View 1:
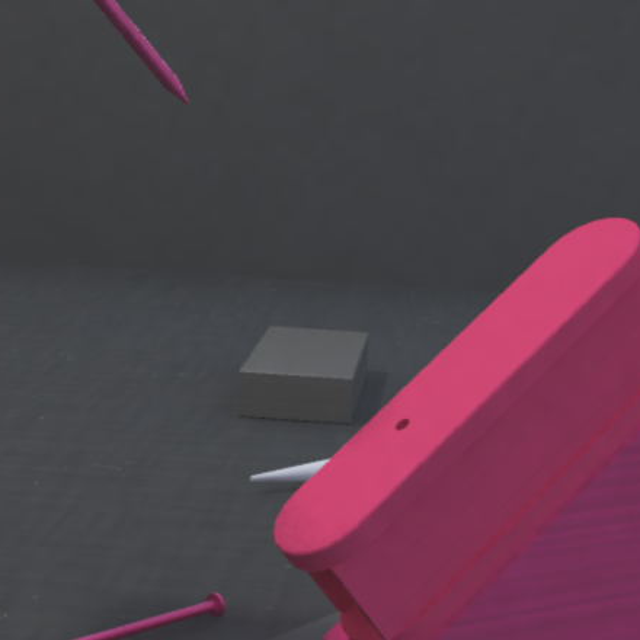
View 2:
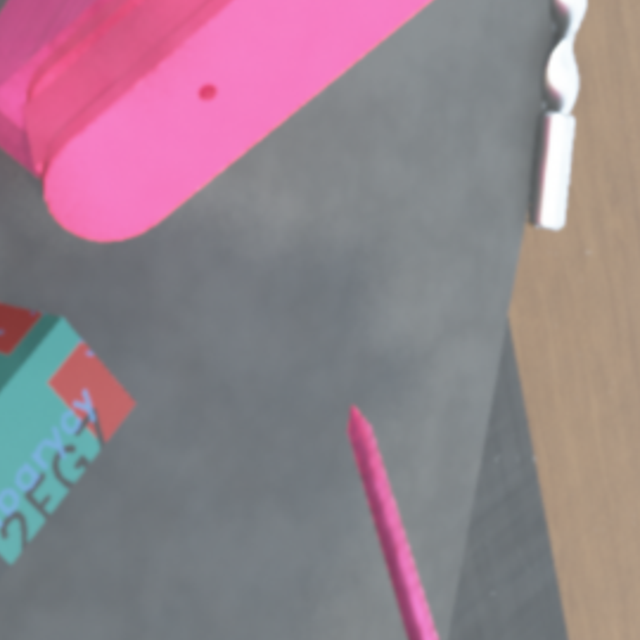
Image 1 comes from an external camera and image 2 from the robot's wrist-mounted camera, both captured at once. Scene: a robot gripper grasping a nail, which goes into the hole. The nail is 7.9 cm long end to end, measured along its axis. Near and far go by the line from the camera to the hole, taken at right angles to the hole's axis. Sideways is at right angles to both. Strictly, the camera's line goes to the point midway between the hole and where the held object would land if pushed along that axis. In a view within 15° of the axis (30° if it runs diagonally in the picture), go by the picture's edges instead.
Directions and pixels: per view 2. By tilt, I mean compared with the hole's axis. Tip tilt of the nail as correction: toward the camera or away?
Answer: As correction, the tip should be tilted 5.3° toward the camera.
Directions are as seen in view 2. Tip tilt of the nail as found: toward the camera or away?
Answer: As found, the tip is tilted 5.3° away from the camera.
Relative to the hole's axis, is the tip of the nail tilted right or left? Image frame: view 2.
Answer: Right
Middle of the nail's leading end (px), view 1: (187, 103)
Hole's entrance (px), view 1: (402, 424)
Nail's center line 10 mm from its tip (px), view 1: (150, 58)
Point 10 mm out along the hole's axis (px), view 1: (378, 389)
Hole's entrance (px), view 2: (207, 92)
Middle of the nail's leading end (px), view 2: (352, 407)
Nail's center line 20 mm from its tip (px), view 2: (389, 530)
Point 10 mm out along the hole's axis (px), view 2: (220, 122)
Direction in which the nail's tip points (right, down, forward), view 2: [-0.03, -0.55, 0.83]
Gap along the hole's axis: 79.2 mm
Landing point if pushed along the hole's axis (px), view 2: (208, 89)
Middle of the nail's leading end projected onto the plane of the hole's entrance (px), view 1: (402, 422)
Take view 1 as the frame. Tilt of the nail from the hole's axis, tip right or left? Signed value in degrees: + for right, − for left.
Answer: 5.3
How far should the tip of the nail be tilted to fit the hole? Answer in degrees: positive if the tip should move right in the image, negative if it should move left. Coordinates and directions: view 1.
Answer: -5.3°
